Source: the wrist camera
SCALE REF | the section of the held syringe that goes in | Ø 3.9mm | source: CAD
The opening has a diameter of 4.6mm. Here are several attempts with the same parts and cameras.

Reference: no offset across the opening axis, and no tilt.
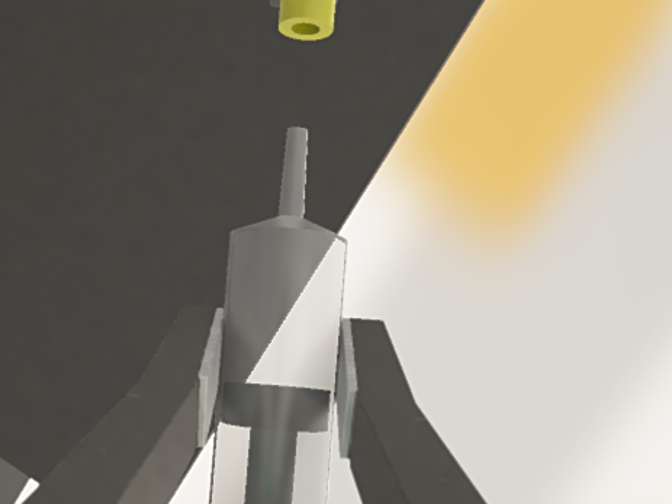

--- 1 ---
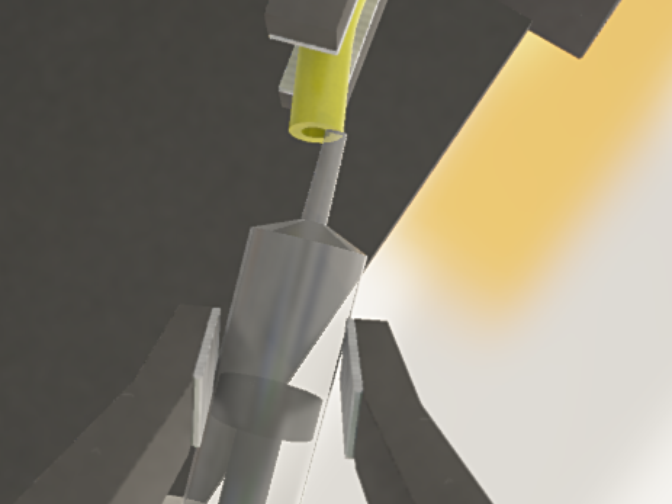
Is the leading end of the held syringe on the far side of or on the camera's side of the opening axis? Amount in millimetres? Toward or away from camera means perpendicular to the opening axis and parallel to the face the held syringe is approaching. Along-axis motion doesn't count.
Camera's side, 5.7 mm

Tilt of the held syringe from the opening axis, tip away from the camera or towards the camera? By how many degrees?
Towards, 12°
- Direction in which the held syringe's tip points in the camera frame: [0.24, -0.97, -0.10]

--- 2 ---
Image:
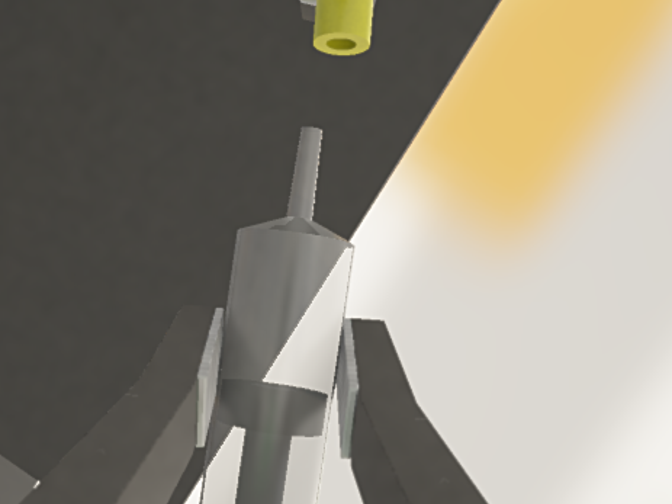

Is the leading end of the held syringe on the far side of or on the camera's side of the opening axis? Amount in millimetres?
Far side, 2.1 mm

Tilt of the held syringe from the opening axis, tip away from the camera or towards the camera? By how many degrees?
Towards, 3°
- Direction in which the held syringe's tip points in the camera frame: [0.14, -0.99, -0.02]

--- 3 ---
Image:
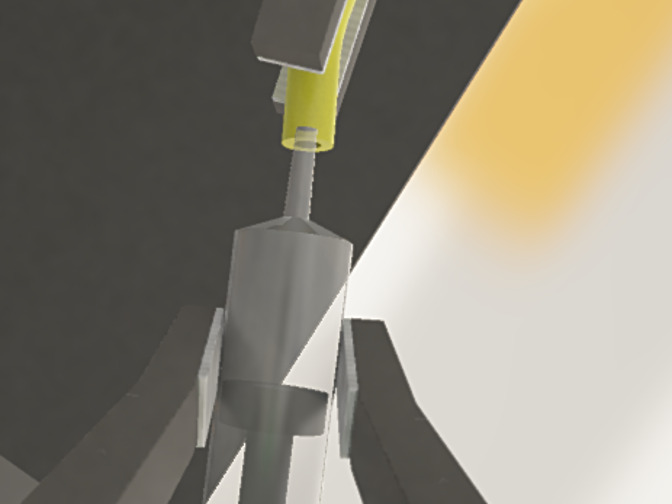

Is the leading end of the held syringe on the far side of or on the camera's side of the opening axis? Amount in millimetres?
Camera's side, 9.6 mm

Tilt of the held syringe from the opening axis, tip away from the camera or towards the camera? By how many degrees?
Towards, 3°
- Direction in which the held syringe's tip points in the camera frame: [0.12, -0.99, -0.02]

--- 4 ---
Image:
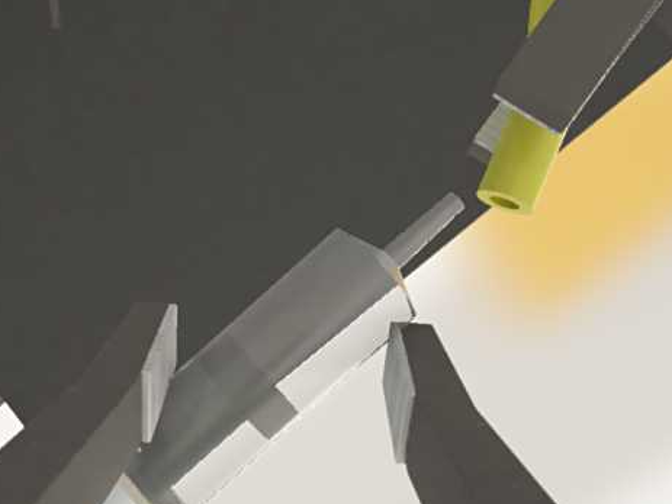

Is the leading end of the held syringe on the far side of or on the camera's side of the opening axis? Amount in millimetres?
Far side, 3.3 mm
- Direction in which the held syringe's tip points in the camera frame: [0.75, -0.67, -0.01]

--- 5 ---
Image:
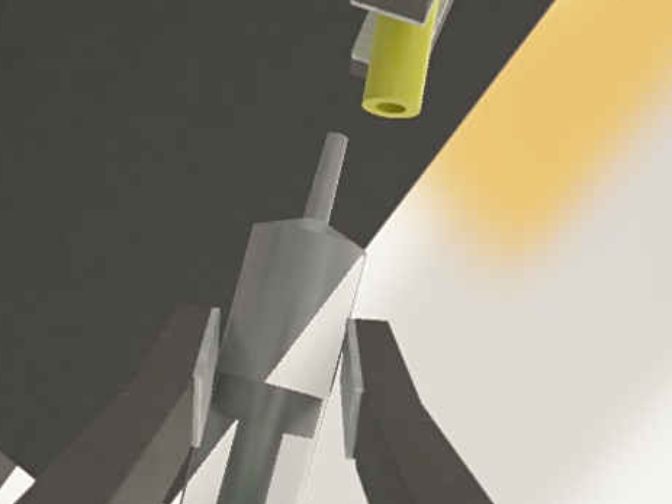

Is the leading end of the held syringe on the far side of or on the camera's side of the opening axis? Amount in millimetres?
Far side, 5.8 mm
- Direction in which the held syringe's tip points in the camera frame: [0.26, -0.97, 0.03]

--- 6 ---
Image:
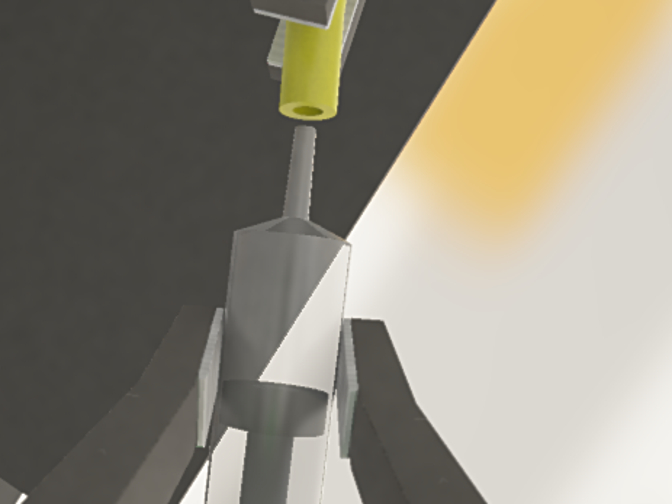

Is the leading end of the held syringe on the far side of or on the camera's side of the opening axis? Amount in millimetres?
Far side, 3.3 mm

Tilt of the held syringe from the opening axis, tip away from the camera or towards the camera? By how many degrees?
Towards, 4°
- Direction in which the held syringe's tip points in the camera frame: [0.11, -0.99, -0.05]

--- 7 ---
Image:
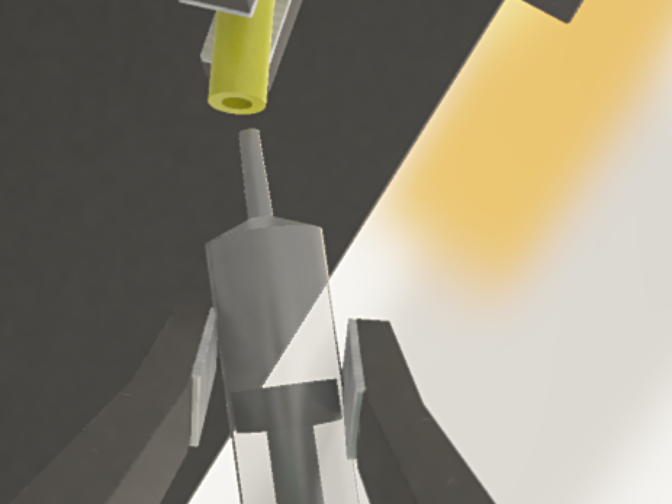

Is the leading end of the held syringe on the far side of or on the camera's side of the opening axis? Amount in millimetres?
Far side, 7.5 mm

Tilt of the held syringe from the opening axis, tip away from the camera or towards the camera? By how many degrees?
Towards, 2°
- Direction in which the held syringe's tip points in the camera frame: [-0.14, -0.99, 0.05]
